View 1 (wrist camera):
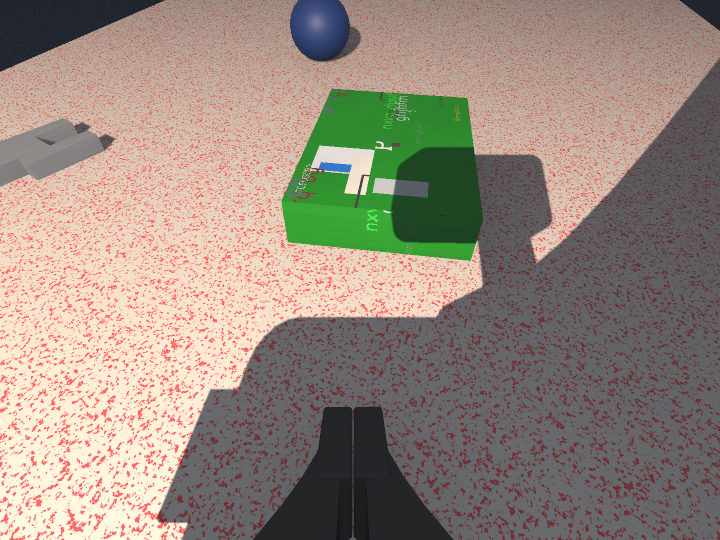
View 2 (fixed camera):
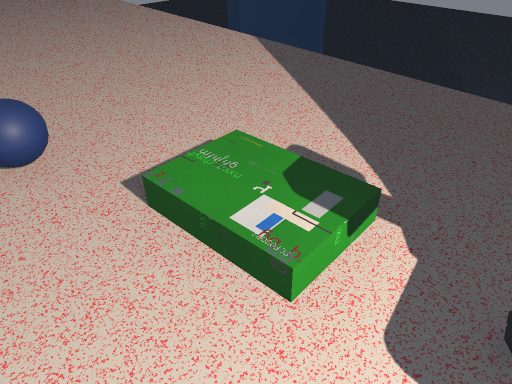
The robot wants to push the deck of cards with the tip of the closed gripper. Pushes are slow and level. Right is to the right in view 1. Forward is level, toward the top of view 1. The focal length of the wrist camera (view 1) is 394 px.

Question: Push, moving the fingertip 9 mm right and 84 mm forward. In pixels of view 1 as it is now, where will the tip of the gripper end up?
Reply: [379, 213]

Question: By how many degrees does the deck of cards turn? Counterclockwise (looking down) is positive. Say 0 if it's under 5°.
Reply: 0

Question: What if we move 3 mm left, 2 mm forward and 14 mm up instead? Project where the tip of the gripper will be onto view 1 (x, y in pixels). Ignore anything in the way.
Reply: [340, 399]

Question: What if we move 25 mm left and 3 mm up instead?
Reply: [246, 426]
